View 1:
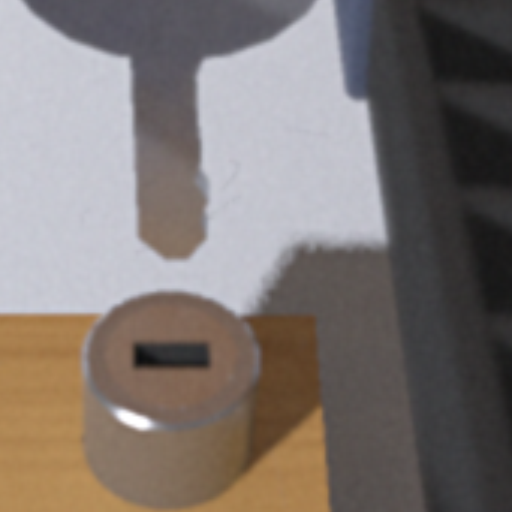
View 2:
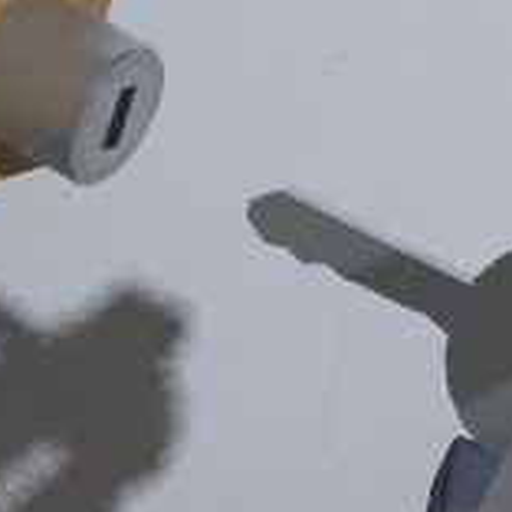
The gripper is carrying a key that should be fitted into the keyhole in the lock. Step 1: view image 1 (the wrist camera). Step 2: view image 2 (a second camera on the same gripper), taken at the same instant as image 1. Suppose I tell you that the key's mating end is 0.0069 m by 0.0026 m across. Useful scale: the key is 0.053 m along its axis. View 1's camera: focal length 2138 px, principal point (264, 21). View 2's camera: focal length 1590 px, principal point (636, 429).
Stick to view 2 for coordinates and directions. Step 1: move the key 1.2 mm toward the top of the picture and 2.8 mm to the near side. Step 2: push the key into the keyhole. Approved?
No. That move goes the wrong way. Tilt the key's back end 2° toward the bottom of the picture, pivoting on its tip. Move the key 1.2 mm toward the top of the picture and 2.8 mm to the far side. Then push it straight in.
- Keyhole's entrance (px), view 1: (171, 355)
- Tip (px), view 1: (176, 249)
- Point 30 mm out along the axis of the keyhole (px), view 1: (180, 142)
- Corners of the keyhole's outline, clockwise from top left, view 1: (132, 341), (209, 342), (210, 369), (132, 369)
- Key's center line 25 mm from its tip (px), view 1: (171, 50)
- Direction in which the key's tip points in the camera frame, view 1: [-0.01, 0.74, 0.67]
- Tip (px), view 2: (254, 205)
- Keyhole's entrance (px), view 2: (119, 117)
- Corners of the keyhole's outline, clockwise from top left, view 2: (121, 88), (137, 84), (117, 145), (100, 150)
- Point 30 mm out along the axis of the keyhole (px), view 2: (351, 247)
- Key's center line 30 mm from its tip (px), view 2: (497, 328)
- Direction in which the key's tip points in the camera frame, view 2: [-0.89, -0.45, 0.07]
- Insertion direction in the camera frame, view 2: [-0.87, -0.49, 0.05]
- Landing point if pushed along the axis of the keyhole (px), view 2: (104, 121)
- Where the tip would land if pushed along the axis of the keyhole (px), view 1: (171, 380)
